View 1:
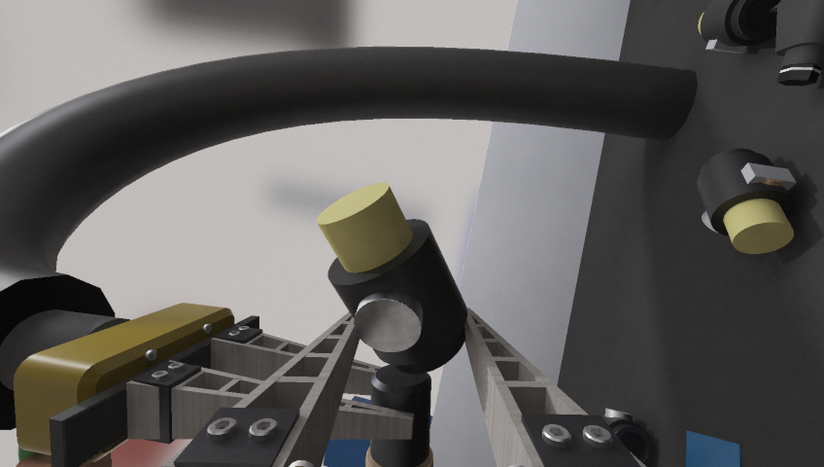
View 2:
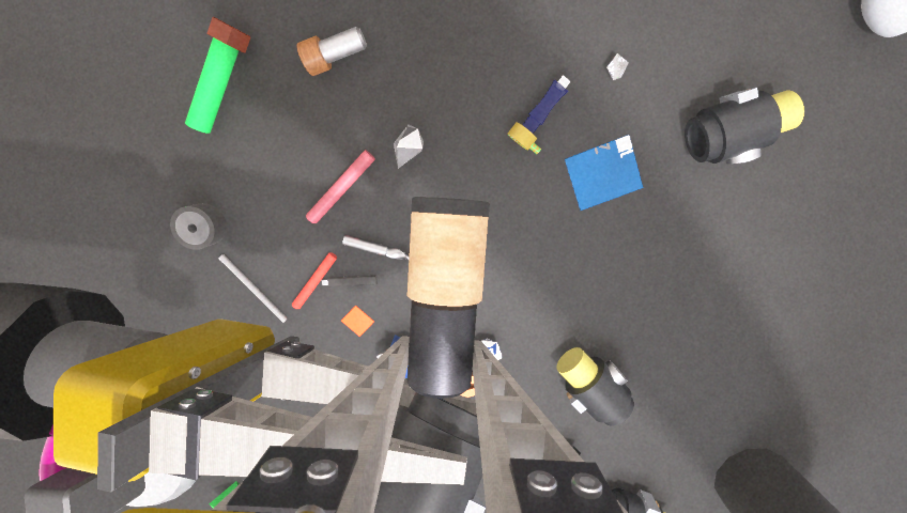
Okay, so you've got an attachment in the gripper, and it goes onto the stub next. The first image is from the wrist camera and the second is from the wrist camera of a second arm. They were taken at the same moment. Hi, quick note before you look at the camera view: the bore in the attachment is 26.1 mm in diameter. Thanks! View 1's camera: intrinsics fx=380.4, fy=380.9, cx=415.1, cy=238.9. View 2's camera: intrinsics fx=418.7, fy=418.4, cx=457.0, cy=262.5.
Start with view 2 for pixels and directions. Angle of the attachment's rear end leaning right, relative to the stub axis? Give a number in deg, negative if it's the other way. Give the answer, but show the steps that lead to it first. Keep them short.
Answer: Leading end at (455, 405)
30 mm back along its center line: (424, 475)
If it were straight, that would be at (450, 471)
The difference has a component of 25.7 px left
At about 2.36 px/mm, that's 25.7 / 2.36 = 10.9 mm
Its rear end leans asin(10.9 / 30) = 21° that way, so its leading end points right
Answer: -21
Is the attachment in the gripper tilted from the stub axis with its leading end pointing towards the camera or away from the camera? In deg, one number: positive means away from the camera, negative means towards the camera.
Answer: 24
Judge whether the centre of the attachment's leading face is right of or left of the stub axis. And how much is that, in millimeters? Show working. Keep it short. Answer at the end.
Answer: Leading end at (455, 405), stub at (438, 386)
Gap along the axis ≈ 12.4 mm
Pushed straight on, it lands at (456, 377)
Its miss has a component of 17.4 px right
Scale that way ≈ 2.42 px/mm
Offset = 17.4 / 2.42 = 7.2 mm
Answer: right, 7.2 mm
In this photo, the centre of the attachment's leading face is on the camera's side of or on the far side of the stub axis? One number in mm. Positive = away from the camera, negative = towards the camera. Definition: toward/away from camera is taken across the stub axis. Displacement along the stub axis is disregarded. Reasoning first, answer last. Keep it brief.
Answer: View 2: leading end at (455, 405), stub at (438, 386)
View 1: leading end at (428, 341), stub at (401, 374)
Let g be the gap along the axis, d the offset away from view 2's camera, and s the offset to the right in view 2
s ≈ 7.2 mm
In view 2 it looks 7.4 mm out along the axis: 0.92 g - 0.39 d + 0.01 s = 7.4
In view 1 it looks 11.6 mm across the axis (right is positive): 0.99 d + 0.17 s = 11.6
Solving: g = 12.4 mm, d = 10.5 mm
Answer: 10.5
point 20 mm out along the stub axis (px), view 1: (402, 328)
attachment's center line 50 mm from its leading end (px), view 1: (377, 248)
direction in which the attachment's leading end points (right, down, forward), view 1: [0.41, 0.82, 0.40]
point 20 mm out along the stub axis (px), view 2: (435, 433)
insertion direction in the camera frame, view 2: [0.07, -0.99, -0.11]
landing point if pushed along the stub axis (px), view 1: (427, 368)
